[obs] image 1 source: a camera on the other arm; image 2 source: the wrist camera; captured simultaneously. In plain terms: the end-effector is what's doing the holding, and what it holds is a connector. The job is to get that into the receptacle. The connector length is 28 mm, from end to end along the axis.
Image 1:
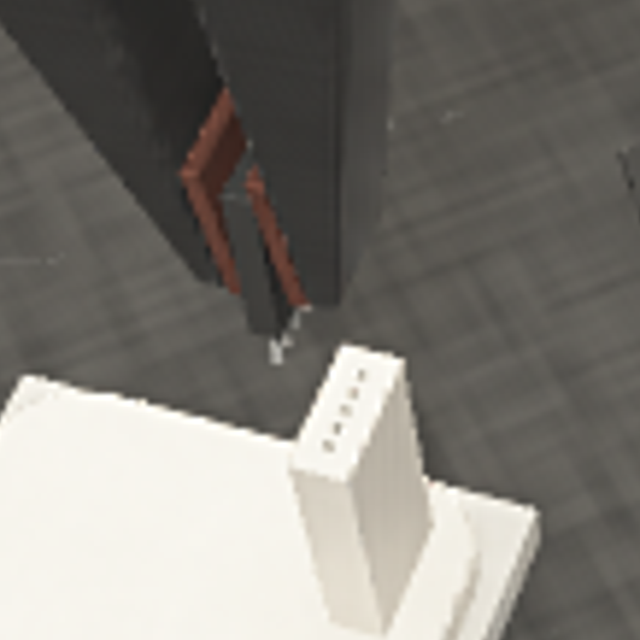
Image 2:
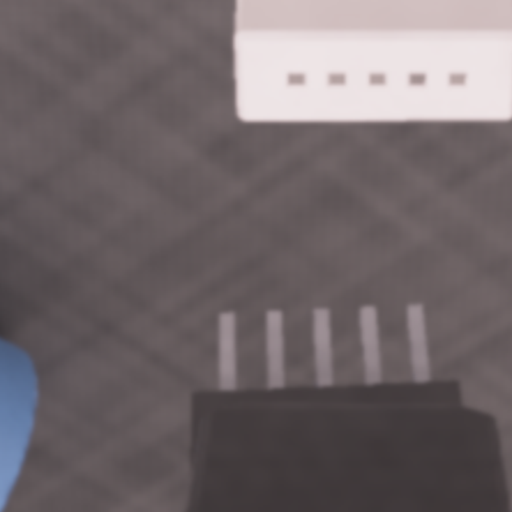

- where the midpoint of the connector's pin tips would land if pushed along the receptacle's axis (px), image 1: (322, 430)

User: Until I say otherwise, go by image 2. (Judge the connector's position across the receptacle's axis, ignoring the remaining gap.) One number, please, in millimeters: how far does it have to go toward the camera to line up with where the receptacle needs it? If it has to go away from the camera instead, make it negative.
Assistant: -1 mm

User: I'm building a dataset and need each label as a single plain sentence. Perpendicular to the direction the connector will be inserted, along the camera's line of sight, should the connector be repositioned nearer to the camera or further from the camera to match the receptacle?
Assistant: It should be repositioned further from the camera.
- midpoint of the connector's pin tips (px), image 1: (296, 325)
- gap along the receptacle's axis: 20 mm

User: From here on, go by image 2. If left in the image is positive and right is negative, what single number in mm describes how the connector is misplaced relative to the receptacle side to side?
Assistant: +3 mm

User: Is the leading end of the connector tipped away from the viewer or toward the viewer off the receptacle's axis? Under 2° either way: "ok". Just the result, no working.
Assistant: ok
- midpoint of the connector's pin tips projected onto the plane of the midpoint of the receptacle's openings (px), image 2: (323, 63)
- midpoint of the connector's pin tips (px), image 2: (321, 313)
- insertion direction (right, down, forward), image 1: [-0.03, 0.46, 0.89]
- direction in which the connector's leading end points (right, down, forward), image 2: [-0.06, -0.58, 0.81]
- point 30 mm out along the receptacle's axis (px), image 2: (387, 494)
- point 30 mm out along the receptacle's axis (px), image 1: (307, 245)
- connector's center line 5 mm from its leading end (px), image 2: (325, 390)

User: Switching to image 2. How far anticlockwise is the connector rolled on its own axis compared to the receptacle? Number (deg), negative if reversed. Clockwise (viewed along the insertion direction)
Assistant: 0
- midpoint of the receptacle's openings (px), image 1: (344, 409)
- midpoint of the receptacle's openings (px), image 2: (377, 80)
